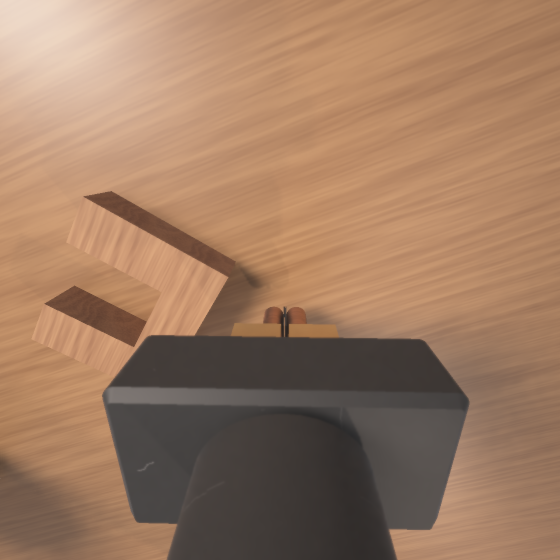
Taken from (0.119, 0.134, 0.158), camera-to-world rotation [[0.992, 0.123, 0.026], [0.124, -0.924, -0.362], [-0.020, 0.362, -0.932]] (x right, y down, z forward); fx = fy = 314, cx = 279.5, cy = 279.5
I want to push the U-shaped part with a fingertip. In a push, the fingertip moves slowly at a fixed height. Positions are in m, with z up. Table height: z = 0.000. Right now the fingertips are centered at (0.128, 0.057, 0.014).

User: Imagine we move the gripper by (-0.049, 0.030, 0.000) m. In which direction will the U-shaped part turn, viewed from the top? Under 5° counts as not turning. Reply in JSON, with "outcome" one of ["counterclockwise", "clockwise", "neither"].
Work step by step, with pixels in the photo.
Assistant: The push goes from (284, 317) to (190, 249).
In the photo, it goes mostly left.
The center of mass is at (144, 303).
The push's line passes above the center of mass.
Pushing left, above the center of mass, turns it counterclockwise.
Answer: {"outcome": "counterclockwise"}
